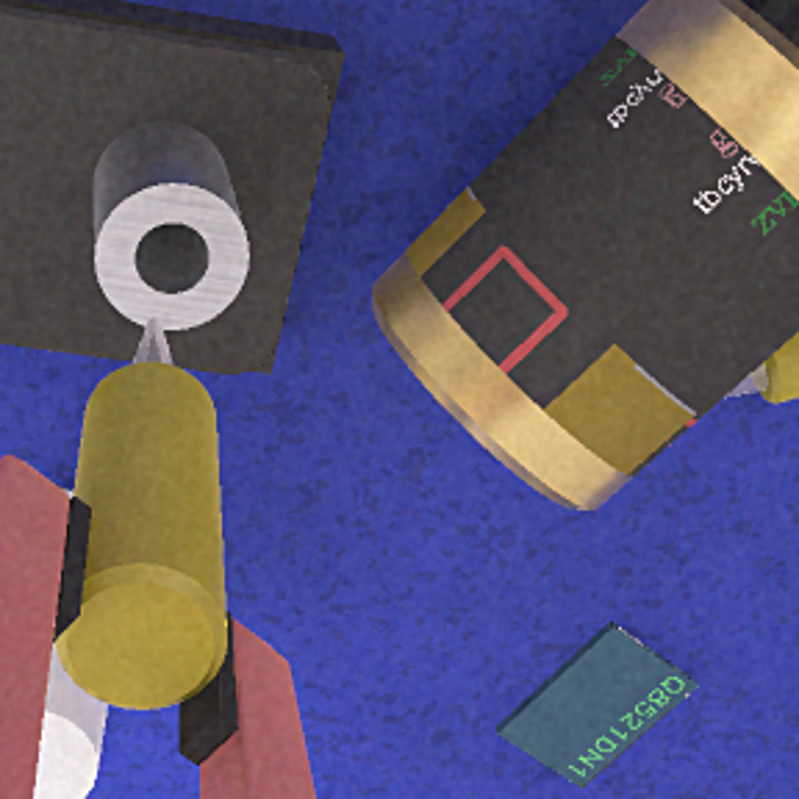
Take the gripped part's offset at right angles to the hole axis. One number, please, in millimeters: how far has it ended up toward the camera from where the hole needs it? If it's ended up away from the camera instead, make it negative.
+2 mm
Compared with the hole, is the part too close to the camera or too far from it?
Too close
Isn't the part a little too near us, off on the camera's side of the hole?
Yes
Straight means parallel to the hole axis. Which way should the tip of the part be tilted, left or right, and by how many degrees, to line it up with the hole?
Left, 3 degrees
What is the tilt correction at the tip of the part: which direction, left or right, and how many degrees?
Left, 3°
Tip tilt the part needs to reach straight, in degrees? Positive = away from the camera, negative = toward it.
-3°
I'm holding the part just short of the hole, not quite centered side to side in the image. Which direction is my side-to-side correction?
Rightward.
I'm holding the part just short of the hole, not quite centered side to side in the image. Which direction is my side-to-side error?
Leftward.
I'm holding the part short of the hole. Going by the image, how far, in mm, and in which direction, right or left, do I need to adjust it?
3 mm, right
